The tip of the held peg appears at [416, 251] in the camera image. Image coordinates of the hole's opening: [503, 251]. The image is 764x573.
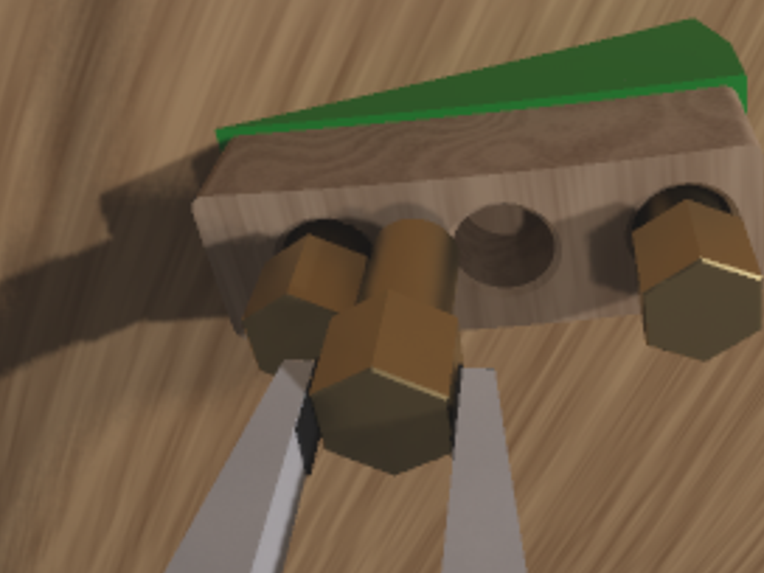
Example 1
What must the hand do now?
Move the held peg 18 mm right and 2 mm to the far side. Then slide it straight in.
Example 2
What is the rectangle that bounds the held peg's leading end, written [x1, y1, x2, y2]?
[379, 220, 454, 281]
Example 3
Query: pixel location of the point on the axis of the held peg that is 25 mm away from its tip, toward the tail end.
[402, 327]
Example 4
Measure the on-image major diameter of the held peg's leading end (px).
76
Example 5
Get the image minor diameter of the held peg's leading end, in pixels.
60
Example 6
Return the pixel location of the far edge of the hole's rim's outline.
[497, 291]
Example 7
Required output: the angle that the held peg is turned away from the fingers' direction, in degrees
0
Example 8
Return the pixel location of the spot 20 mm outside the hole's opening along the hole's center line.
[500, 308]
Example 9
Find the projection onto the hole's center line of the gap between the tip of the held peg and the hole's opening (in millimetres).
7
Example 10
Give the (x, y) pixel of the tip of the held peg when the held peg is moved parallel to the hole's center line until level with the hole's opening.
[420, 232]
